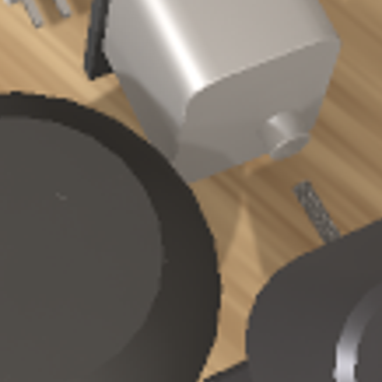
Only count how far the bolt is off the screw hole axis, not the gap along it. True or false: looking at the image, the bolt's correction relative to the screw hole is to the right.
True
